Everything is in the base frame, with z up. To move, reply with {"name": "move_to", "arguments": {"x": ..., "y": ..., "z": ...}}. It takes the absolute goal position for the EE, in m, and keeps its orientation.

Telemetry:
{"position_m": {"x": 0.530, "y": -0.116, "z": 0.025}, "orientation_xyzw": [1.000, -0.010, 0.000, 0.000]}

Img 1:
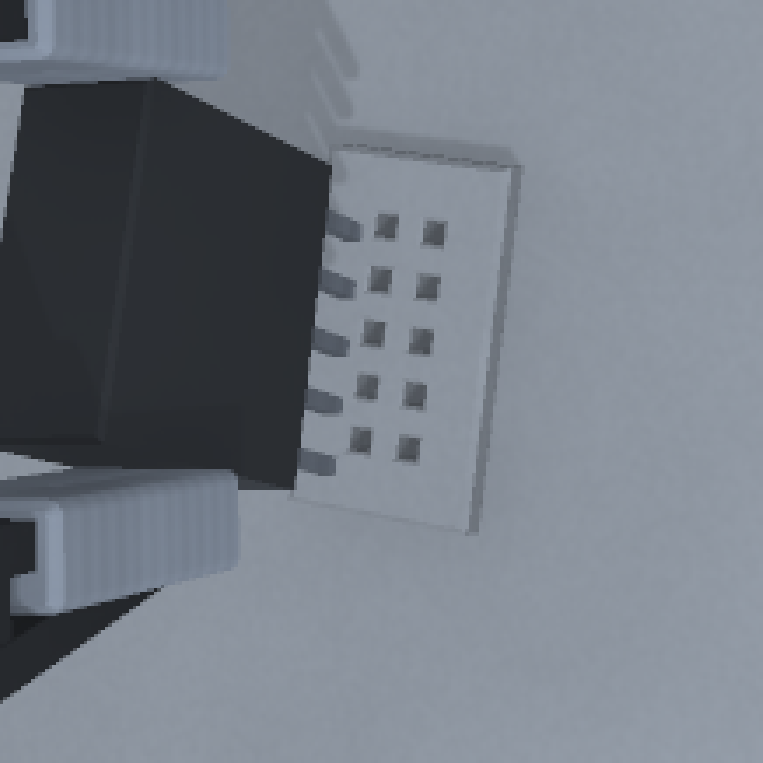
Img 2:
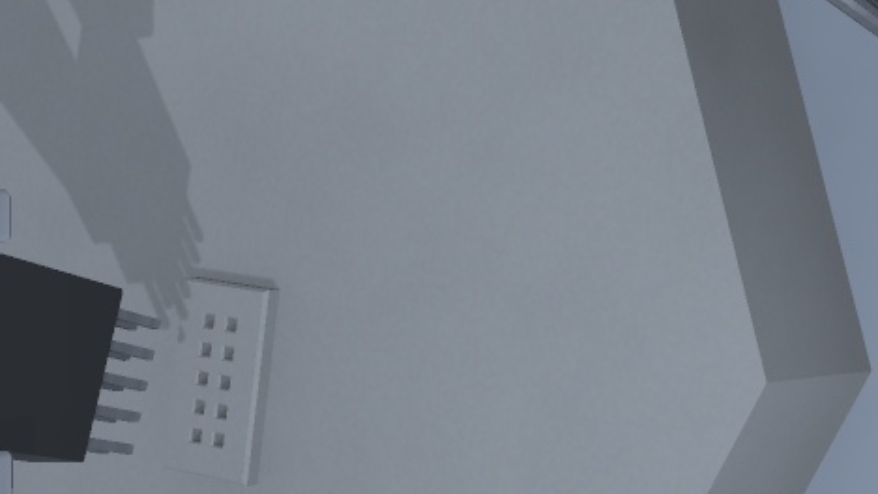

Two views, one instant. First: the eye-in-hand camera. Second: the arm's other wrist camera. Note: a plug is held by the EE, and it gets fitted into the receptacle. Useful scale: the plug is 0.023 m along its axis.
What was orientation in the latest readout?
[1.000, -0.010, 0.000, 0.000]
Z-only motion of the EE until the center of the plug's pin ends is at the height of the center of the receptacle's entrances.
{"name": "move_to", "arguments": {"x": 0.530, "y": -0.116, "z": 0.014}}
